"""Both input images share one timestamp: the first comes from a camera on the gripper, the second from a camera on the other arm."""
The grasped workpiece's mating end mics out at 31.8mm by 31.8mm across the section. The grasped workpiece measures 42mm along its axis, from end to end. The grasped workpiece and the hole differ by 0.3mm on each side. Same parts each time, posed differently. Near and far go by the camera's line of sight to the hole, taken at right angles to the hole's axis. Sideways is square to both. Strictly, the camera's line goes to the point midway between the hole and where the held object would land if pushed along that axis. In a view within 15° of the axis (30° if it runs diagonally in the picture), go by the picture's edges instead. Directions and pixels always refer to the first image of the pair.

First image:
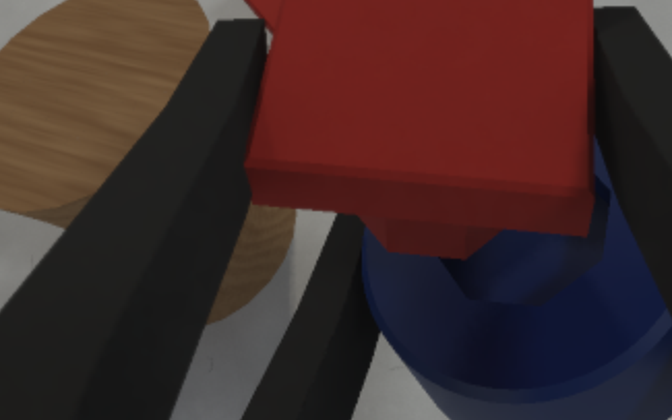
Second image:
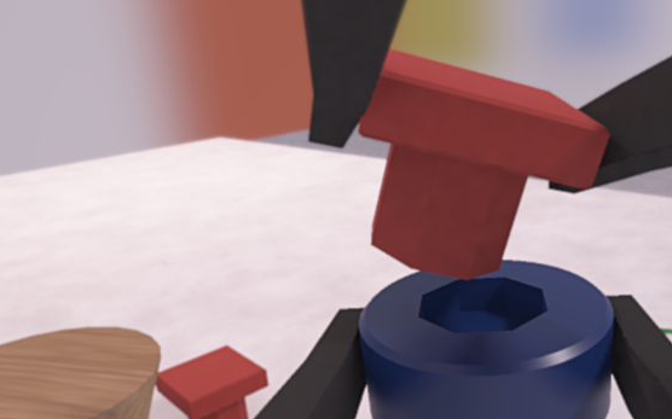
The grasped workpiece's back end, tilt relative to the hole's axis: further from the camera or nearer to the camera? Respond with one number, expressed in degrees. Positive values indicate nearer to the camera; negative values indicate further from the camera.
12.0
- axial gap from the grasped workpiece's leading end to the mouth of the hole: 16 mm

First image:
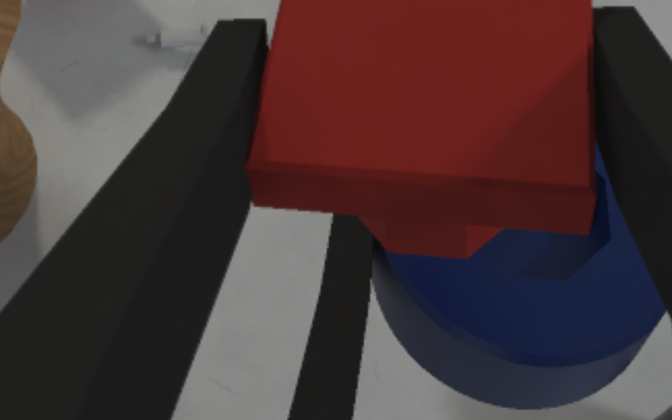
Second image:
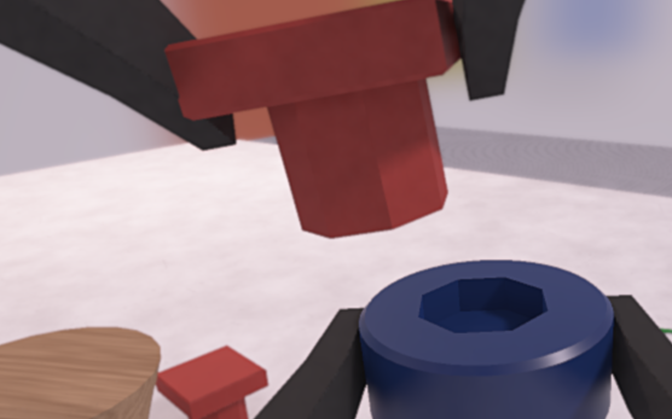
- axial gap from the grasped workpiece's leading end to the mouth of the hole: 29 mm

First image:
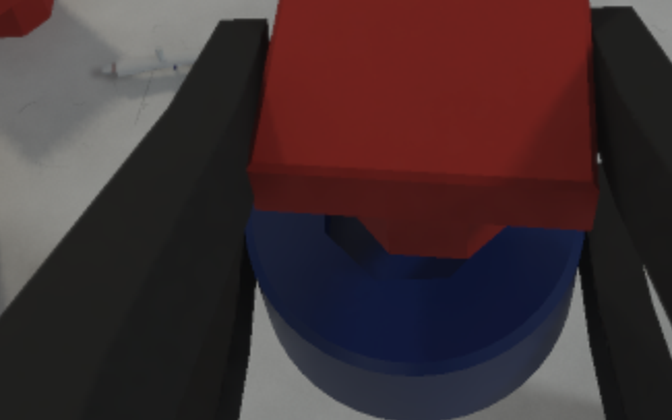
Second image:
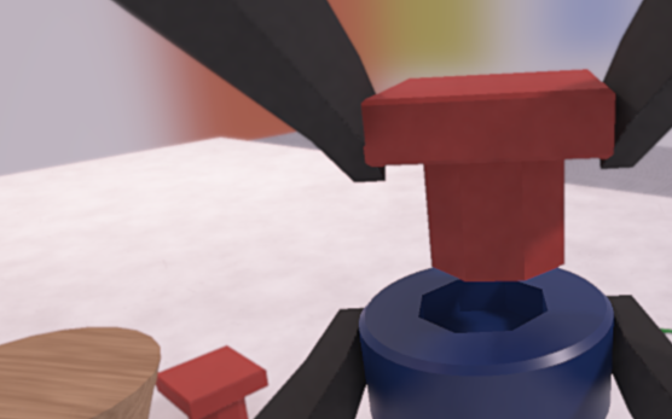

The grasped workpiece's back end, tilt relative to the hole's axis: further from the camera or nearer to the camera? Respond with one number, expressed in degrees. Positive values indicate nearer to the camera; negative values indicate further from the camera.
0.0
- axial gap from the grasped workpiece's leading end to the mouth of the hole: 14 mm

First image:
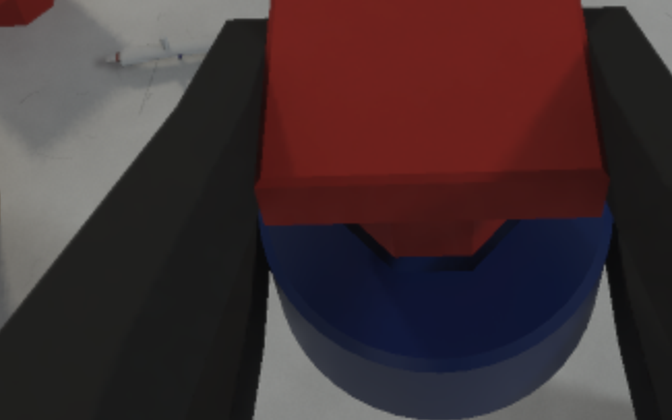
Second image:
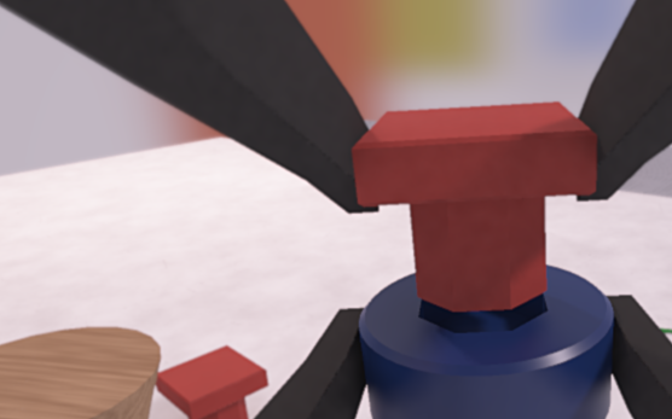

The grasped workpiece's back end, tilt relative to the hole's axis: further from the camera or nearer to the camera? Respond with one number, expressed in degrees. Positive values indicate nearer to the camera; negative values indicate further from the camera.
0.0
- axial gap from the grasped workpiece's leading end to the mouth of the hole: 6 mm

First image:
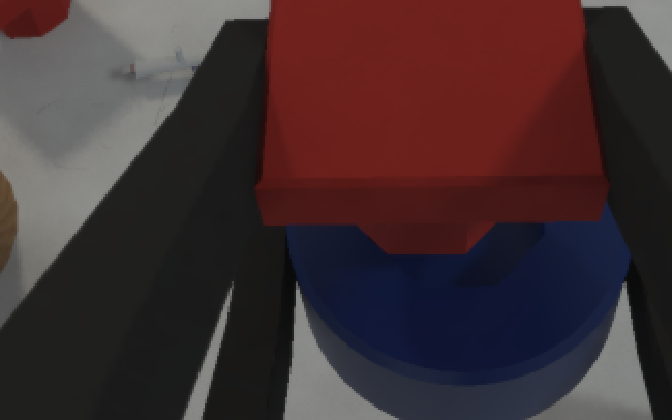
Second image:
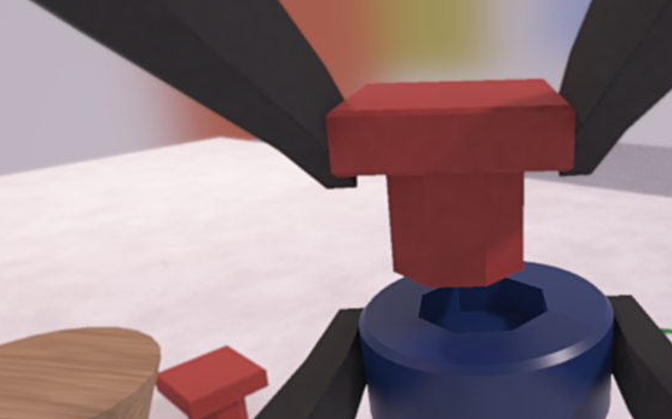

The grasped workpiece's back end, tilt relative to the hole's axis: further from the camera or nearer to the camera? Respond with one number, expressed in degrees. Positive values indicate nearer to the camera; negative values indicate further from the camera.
1.3
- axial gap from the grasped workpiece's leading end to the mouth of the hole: 12 mm
